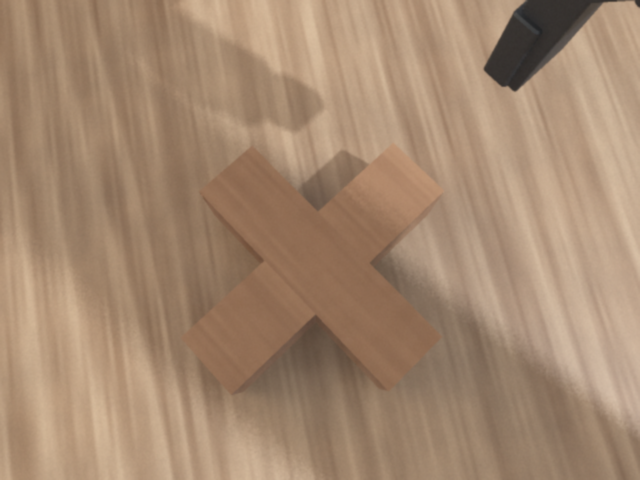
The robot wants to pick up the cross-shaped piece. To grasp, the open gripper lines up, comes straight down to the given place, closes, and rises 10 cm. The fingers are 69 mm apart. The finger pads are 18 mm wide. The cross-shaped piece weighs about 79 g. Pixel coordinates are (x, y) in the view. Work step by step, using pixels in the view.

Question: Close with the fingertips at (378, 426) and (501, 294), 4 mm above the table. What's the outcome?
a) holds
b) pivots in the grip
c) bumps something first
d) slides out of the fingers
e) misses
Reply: Way in: clear.
The fingers overlap it by 25 mm from their tips.
They meet a corner or a slope.
That's too steep for friction to hold.
Answer: d
